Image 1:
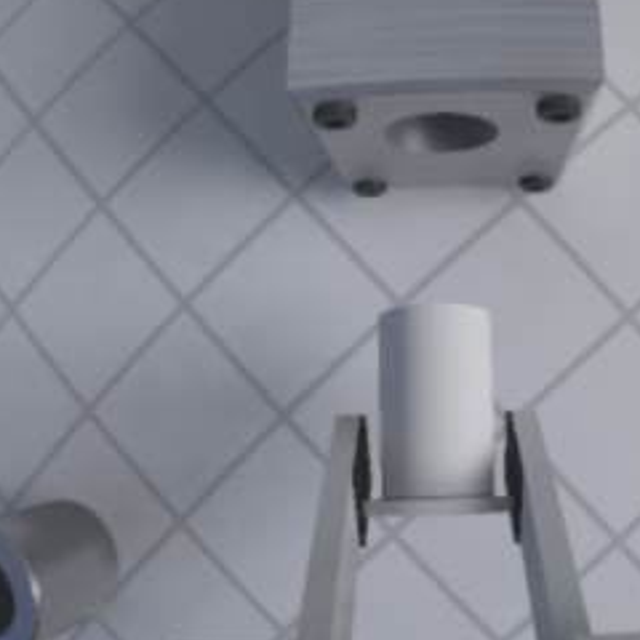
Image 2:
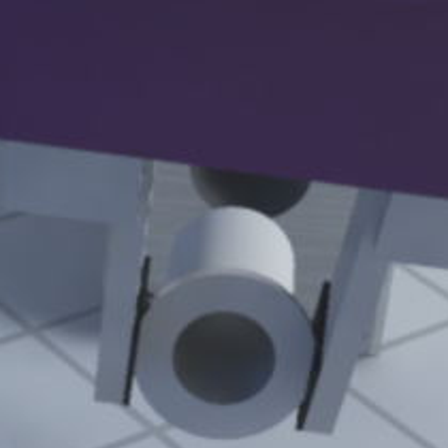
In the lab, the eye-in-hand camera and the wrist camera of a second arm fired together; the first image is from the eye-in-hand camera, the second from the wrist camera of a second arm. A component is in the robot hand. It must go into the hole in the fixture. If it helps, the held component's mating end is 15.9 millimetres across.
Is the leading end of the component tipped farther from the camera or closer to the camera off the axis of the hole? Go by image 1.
Farther
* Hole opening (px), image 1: (441, 134)
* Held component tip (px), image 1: (433, 317)
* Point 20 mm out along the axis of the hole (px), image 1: (443, 263)
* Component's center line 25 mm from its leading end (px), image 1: (438, 493)
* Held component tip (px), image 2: (230, 265)
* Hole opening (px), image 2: (251, 166)
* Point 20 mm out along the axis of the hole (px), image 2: (245, 237)
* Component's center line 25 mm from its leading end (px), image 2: (224, 348)
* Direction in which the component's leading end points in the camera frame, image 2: [0.15, -0.51, 0.85]
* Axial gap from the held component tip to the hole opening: 27.8 mm
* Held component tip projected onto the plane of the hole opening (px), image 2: (241, 164)
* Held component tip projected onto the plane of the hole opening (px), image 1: (431, 134)
